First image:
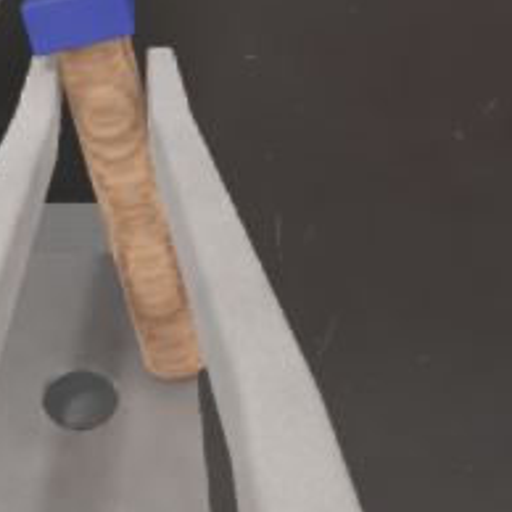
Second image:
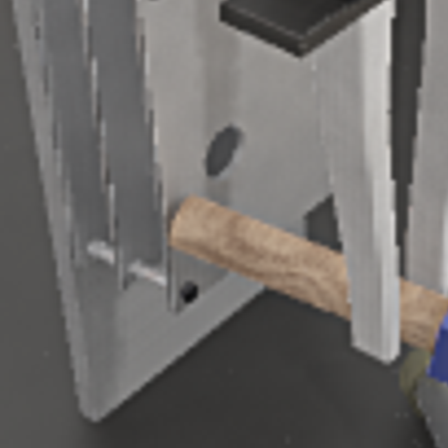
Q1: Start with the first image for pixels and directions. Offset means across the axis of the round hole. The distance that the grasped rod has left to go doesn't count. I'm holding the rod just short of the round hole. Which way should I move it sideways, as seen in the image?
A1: Left.
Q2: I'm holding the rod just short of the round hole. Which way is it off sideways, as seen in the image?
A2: Right.
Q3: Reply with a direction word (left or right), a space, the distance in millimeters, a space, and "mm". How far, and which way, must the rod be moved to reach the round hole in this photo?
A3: left 21.9 mm
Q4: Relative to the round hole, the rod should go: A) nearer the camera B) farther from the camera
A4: A
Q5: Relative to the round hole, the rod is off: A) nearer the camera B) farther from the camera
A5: B
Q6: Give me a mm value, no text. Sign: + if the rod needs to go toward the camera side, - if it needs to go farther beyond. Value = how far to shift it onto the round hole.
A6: 10.0
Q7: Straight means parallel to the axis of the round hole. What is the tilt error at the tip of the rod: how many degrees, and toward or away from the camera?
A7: 11° toward the camera
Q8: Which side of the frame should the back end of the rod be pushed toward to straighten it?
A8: Right
